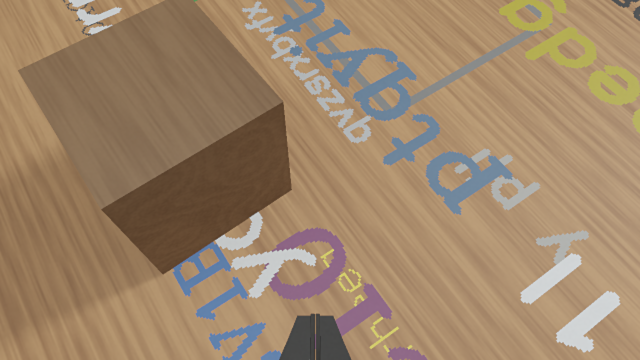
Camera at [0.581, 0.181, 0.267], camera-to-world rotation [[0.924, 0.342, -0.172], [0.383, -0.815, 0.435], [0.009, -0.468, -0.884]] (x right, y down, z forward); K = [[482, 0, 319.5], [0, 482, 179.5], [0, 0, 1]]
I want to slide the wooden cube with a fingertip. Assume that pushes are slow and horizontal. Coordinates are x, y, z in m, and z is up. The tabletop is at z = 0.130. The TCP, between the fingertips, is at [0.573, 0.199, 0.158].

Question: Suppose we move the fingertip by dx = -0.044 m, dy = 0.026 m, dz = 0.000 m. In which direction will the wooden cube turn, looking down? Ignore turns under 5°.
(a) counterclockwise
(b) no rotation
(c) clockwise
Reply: b

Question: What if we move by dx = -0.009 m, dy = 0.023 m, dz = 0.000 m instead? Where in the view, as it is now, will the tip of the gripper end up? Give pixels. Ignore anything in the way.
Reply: [319, 228]

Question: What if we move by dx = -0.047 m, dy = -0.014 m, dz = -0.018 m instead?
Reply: [125, 324]
